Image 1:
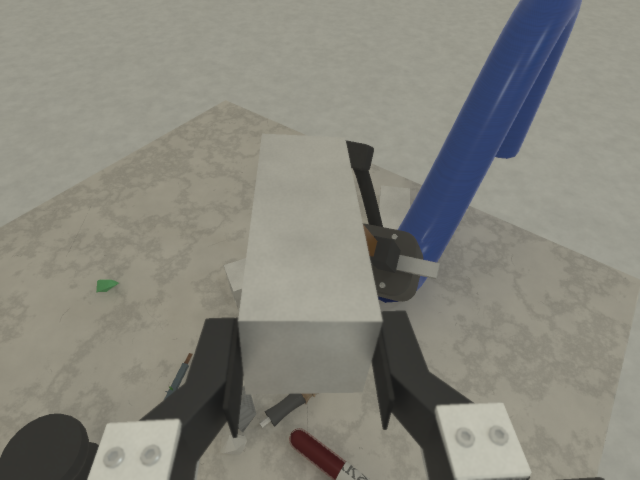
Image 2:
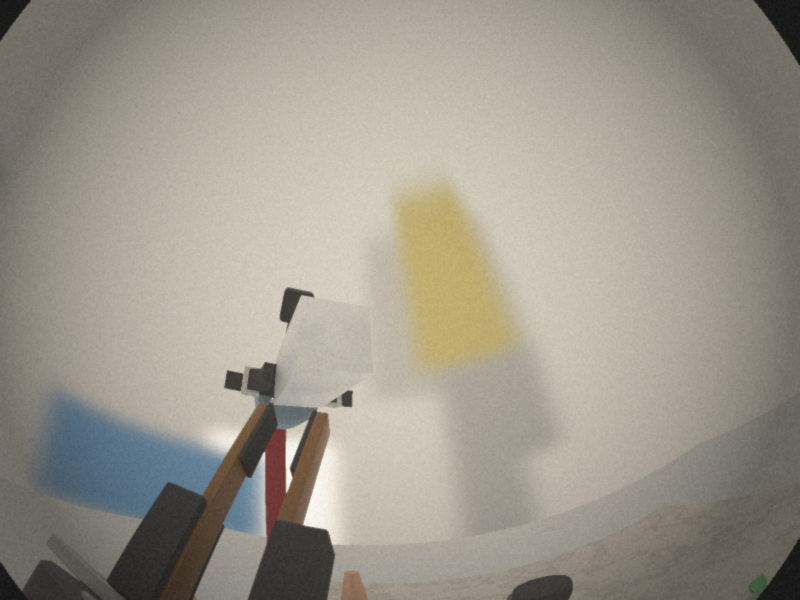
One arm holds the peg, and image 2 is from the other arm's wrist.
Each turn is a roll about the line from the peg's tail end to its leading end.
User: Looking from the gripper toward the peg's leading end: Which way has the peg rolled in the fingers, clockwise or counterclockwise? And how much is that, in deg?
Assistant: 4 deg clockwise
